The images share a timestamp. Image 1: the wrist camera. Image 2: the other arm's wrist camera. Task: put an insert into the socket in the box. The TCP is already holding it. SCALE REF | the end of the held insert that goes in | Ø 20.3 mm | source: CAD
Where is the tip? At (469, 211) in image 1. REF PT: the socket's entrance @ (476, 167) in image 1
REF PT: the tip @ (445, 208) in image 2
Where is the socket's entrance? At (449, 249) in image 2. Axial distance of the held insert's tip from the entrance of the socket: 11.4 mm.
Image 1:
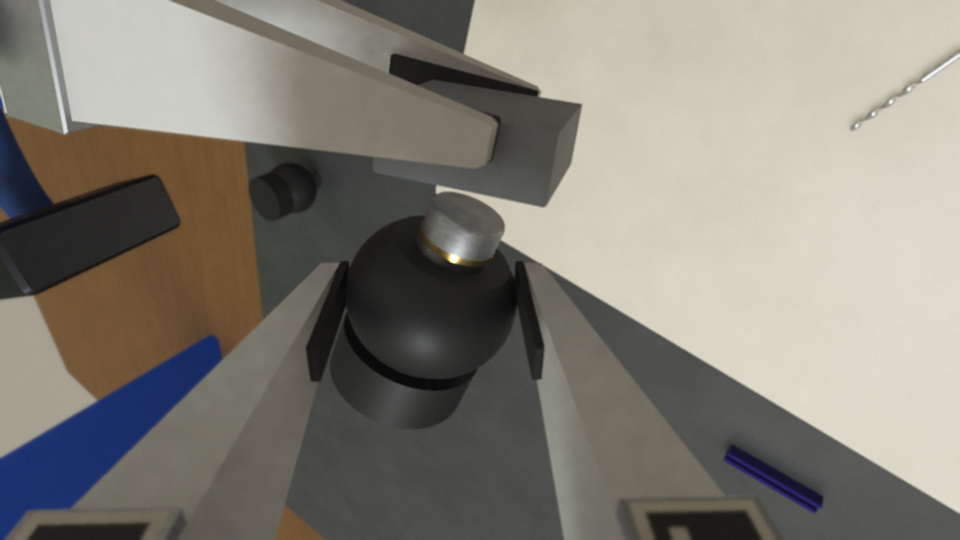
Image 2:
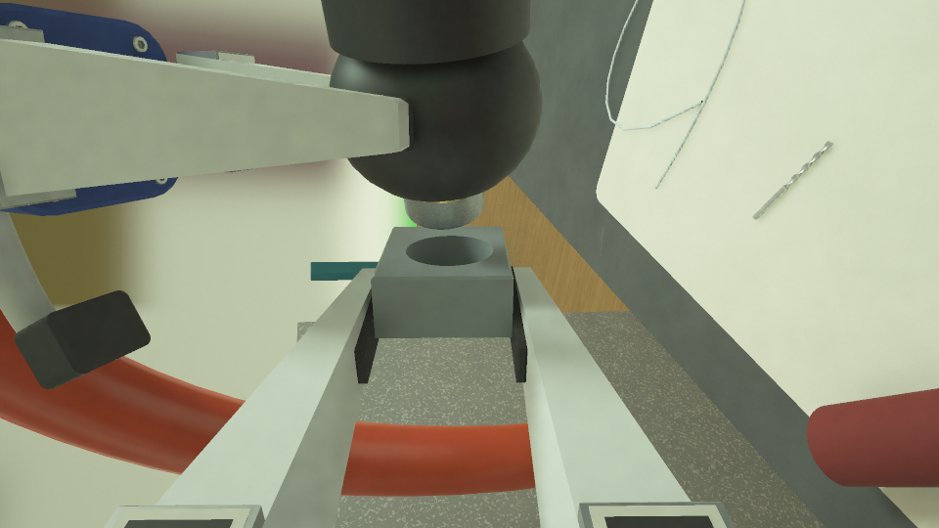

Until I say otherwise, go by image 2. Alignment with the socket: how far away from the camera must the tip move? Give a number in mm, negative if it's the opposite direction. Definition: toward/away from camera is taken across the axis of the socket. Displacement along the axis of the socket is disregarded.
0.1
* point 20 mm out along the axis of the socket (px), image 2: (448, 175)
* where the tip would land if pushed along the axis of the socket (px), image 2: (445, 249)
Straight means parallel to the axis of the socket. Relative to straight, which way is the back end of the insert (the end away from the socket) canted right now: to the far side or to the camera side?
Camera side
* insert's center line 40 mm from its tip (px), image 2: (431, 47)
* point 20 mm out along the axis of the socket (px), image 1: (468, 240)
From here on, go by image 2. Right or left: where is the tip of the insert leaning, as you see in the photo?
right
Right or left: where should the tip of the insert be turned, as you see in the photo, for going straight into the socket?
left
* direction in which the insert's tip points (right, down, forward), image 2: [0.05, 0.79, 0.61]
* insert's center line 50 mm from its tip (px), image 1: (407, 353)
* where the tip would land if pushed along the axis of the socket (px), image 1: (474, 168)
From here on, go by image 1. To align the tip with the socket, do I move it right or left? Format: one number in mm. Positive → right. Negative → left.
0.4
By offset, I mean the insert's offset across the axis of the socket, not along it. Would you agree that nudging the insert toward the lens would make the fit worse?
Yes
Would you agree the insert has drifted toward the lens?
Yes
